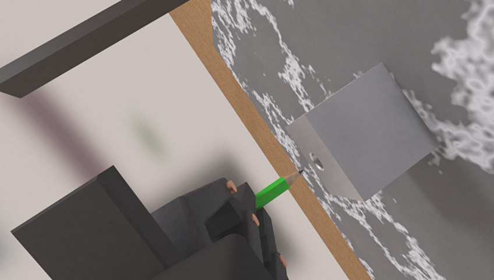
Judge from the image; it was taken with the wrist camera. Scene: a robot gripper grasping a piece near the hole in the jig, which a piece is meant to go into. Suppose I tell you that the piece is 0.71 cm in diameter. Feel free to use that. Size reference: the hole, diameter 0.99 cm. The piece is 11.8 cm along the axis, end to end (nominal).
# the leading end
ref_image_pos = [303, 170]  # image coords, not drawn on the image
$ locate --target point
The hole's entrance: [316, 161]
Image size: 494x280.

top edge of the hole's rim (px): [310, 154]
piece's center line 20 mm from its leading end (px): [270, 192]
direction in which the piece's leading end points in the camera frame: [0.83, -0.54, 0.12]
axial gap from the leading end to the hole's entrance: 10 mm
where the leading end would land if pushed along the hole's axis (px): [318, 159]
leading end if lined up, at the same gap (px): [301, 172]
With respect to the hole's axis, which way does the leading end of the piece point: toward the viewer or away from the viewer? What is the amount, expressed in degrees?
0 deg
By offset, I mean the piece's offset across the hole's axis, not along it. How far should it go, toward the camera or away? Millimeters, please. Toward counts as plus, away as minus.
-5 mm
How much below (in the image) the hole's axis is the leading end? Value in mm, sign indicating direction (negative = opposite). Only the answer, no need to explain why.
0
